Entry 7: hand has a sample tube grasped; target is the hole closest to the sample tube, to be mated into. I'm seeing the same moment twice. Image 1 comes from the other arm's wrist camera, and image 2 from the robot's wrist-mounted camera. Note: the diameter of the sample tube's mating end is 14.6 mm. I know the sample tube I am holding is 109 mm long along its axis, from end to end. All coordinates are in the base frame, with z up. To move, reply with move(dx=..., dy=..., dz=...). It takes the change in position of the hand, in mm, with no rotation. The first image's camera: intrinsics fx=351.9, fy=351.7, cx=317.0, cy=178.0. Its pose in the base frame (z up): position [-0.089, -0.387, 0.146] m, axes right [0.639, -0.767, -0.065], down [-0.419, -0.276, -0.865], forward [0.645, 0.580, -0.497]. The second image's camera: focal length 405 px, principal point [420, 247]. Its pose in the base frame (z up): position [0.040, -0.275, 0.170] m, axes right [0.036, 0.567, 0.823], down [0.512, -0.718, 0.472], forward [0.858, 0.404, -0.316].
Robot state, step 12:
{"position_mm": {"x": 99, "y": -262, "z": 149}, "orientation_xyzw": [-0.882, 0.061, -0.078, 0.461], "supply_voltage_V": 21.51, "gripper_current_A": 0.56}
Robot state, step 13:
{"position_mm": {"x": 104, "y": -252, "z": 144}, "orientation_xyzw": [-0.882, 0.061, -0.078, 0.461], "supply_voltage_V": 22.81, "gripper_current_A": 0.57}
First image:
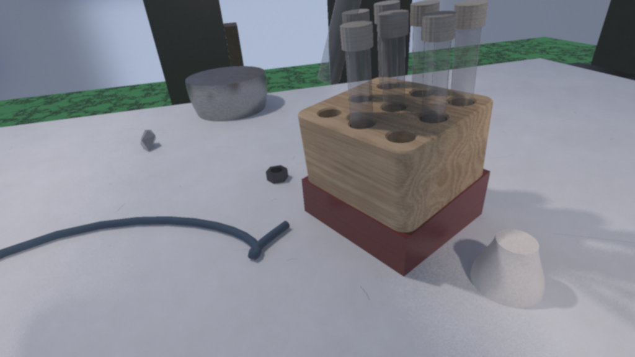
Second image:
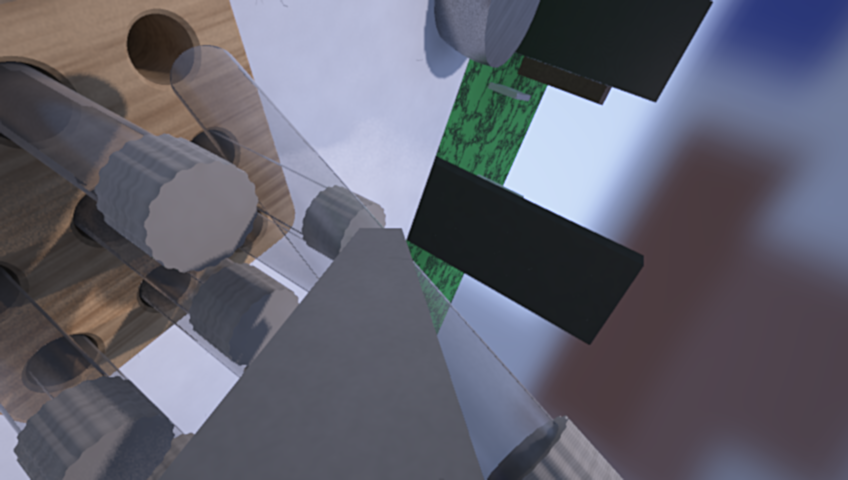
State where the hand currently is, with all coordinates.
{"x": 104, "y": -252, "z": 144}

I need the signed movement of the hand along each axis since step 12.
{"x": 5, "y": 10, "z": -5}

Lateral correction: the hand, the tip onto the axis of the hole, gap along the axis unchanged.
move(dx=4, dy=5, dz=0)

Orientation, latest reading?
[-0.882, 0.061, -0.078, 0.461]

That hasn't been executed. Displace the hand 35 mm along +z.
move(dx=0, dy=0, dz=35)
